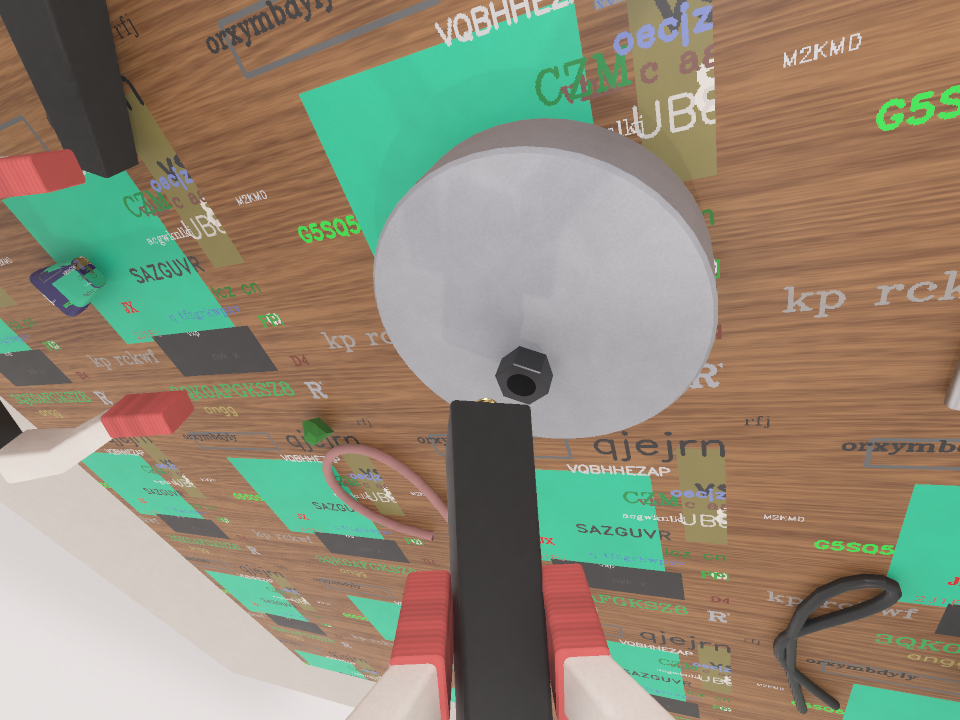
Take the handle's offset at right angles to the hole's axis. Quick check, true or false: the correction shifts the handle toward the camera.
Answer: True
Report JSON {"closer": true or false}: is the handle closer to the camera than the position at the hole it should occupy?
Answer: {"closer": false}
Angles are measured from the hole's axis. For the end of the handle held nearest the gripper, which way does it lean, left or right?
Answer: right
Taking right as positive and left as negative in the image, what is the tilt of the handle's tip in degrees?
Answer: -17°
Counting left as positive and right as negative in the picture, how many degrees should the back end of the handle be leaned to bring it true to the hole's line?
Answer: 17°
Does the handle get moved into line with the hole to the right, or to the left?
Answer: right
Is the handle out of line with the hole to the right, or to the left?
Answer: left
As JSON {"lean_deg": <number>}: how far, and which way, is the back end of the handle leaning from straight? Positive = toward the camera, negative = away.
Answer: {"lean_deg": 7}
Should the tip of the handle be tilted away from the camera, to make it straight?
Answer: No
